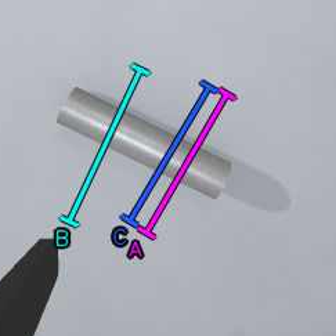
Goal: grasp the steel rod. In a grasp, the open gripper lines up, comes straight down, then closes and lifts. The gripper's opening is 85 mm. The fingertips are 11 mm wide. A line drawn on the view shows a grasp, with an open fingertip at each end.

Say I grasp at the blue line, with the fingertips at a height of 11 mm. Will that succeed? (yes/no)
yes
